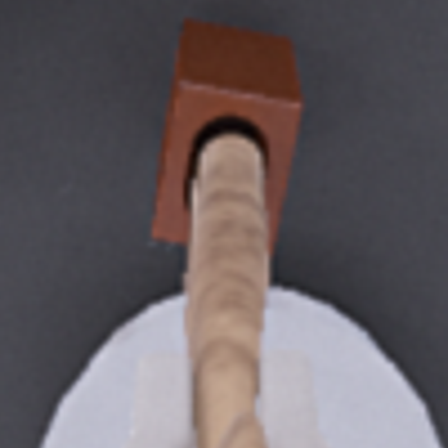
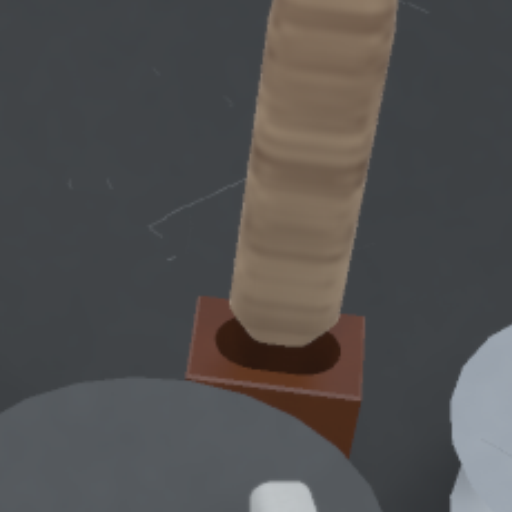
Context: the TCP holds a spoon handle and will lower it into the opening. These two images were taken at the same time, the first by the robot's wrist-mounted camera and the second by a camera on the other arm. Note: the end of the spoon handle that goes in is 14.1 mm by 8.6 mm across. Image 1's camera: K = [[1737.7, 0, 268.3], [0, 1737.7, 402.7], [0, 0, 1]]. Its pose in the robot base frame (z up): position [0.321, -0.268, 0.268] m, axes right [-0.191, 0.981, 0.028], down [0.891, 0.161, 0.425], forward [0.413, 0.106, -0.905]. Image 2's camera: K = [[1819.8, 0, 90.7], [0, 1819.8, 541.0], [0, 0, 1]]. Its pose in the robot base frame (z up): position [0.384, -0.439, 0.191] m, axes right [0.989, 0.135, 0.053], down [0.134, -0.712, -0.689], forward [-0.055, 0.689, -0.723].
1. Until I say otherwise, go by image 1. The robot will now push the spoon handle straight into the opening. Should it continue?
Yes. It's lined up and straight, so slide it straight in.
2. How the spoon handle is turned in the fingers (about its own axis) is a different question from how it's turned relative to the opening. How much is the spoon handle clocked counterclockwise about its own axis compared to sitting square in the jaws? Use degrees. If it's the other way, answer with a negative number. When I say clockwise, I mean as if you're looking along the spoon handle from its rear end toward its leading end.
-12
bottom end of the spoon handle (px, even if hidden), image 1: [227, 178]
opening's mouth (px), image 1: [226, 173]
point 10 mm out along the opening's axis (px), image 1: [226, 196]
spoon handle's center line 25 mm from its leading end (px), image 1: [226, 240]
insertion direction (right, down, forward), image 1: [-0.03, -0.42, 0.90]
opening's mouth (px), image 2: [277, 344]
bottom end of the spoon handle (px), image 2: [280, 332]
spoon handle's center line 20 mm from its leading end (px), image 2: [301, 205]
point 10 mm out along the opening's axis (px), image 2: [288, 284]
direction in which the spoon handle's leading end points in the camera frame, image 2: [-0.05, 0.68, 0.73]
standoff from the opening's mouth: 2.0 mm
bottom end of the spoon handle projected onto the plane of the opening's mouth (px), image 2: [278, 344]
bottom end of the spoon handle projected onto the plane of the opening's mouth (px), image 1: [227, 173]
